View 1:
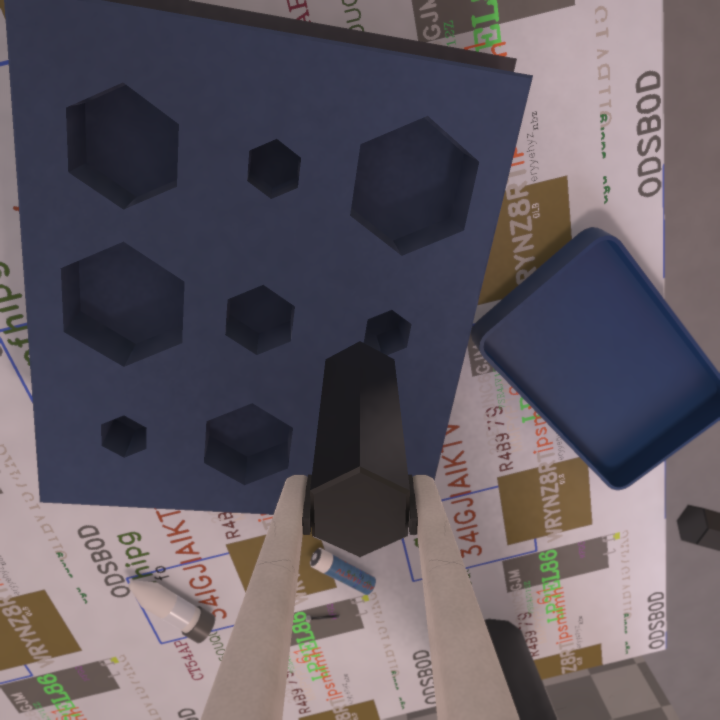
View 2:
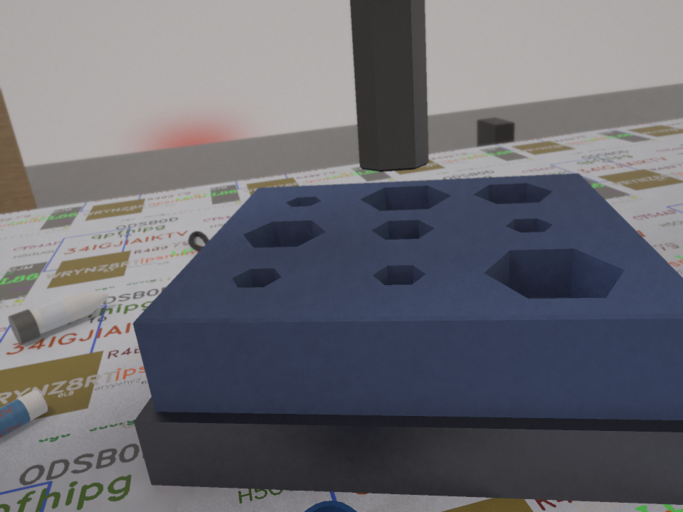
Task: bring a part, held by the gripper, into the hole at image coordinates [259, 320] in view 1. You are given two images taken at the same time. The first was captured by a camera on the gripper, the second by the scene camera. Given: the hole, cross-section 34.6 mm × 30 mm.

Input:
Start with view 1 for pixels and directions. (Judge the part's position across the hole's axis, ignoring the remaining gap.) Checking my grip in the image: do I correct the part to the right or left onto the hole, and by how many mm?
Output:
Left, 40.6 mm
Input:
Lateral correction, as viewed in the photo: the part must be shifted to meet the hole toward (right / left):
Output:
Left
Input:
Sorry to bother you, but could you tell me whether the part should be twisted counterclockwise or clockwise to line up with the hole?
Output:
Clockwise
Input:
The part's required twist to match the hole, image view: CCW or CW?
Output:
CW
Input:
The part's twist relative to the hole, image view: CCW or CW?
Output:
CCW
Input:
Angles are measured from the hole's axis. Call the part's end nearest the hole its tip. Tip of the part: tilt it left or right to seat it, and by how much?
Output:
Left by 6°
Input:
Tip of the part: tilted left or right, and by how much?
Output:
Right by 6°
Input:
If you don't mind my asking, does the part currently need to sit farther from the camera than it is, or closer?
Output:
closer
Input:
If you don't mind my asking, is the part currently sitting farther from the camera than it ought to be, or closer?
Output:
farther
